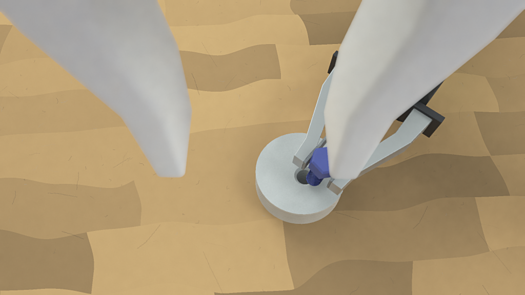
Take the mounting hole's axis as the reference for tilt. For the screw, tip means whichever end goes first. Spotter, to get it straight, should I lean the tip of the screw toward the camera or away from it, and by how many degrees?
Toward the camera, 3°

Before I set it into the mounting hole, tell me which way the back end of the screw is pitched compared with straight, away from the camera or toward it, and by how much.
Toward the camera by 3°

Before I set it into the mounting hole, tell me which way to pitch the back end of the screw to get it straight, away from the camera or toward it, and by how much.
Away from the camera by 3°

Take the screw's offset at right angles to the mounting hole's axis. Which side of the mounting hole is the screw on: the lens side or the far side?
the lens side

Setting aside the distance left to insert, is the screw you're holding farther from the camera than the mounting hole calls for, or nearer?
Nearer

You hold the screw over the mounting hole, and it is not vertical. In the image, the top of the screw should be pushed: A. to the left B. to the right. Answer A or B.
A

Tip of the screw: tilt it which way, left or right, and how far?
7° to the right

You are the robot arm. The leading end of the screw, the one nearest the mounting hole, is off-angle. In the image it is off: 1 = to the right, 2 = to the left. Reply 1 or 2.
2

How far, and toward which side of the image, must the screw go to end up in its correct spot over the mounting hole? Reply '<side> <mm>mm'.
left 6.9mm

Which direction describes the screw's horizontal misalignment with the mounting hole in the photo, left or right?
Right

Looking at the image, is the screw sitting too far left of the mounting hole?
No
